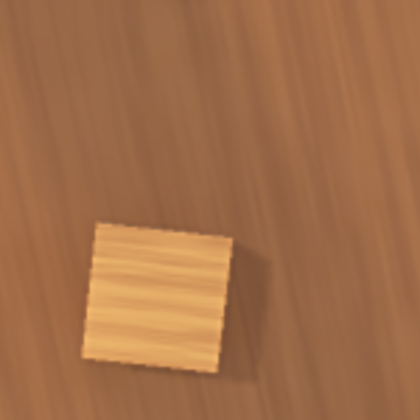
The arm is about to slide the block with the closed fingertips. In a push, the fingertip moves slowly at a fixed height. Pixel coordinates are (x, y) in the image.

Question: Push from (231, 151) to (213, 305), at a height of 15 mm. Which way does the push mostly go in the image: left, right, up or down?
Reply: down

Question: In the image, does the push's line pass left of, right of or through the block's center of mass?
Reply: Right of it

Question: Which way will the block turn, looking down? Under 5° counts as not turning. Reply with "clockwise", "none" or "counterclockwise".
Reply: clockwise
